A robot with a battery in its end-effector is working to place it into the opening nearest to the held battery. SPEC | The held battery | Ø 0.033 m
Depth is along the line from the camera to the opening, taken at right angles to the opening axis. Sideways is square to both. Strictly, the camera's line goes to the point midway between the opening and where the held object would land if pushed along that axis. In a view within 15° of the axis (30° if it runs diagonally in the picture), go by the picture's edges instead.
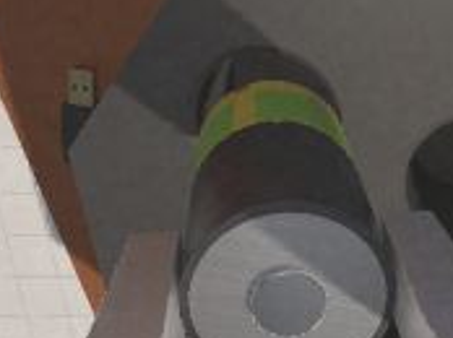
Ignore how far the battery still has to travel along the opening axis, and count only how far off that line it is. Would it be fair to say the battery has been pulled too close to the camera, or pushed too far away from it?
pulled
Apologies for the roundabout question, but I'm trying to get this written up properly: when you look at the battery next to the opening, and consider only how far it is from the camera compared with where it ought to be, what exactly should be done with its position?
Move it farther from the camera
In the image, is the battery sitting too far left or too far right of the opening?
Right
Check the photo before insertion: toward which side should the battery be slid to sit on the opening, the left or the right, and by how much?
The left, 5 mm
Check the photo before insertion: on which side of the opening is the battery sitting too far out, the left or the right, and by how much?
The right, 5 mm
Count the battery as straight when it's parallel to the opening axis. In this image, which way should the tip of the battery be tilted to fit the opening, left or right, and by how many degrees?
Right, 12 degrees
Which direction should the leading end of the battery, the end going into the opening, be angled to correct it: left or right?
right
